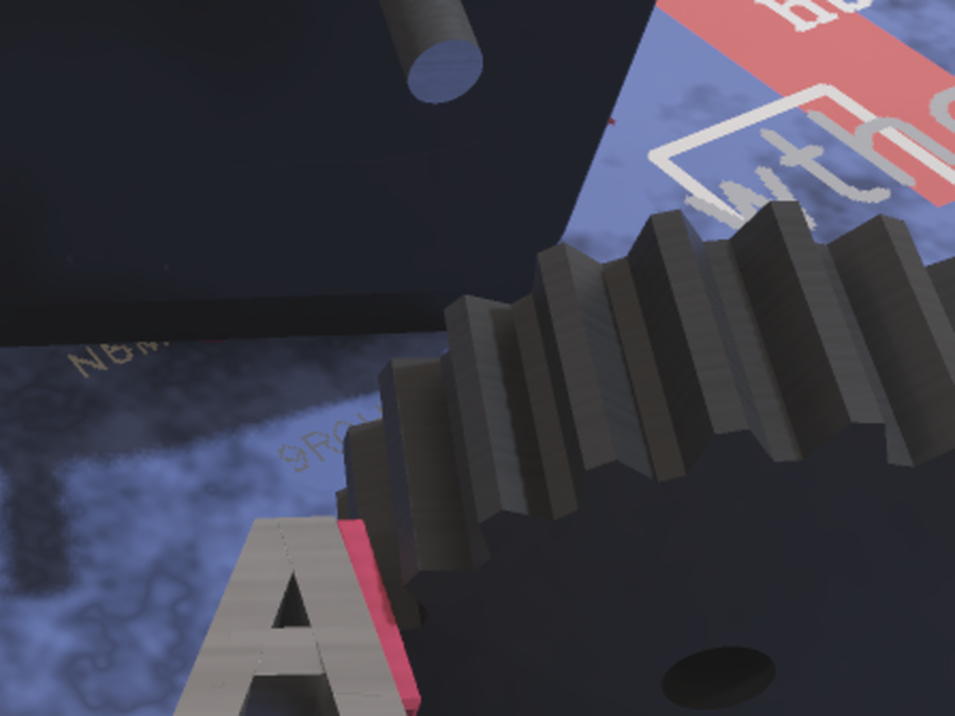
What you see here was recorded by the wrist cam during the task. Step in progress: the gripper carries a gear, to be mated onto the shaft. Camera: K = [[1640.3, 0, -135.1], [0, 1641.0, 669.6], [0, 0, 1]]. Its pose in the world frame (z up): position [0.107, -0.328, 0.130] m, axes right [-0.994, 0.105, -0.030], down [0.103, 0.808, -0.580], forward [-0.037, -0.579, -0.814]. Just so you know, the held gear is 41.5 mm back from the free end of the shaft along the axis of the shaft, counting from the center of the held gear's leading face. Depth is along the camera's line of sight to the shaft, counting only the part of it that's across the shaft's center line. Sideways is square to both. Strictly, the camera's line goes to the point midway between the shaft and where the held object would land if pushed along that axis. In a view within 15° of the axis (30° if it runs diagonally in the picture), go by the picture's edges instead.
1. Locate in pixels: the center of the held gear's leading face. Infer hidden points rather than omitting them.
(661, 464)
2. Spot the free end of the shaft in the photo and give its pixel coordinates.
(445, 72)
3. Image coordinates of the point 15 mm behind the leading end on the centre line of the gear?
(710, 649)
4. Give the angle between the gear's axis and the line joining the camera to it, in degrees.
47°
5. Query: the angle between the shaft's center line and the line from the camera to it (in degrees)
39°
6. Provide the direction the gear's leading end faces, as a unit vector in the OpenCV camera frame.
[0.11, -0.79, 0.61]
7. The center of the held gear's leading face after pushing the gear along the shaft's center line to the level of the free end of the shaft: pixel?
(501, 68)
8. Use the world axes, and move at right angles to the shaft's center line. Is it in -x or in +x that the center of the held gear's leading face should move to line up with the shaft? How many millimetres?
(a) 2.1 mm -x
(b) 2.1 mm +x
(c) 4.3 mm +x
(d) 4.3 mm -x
c
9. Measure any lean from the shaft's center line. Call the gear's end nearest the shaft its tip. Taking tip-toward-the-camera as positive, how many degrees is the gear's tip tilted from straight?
-6 degrees
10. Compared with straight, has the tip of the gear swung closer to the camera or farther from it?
farther
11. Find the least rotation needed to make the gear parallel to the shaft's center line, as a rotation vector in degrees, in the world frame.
[-2, 0, 7]
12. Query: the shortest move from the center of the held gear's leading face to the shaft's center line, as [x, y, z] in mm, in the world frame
[4.3, -0.4, -0.1]
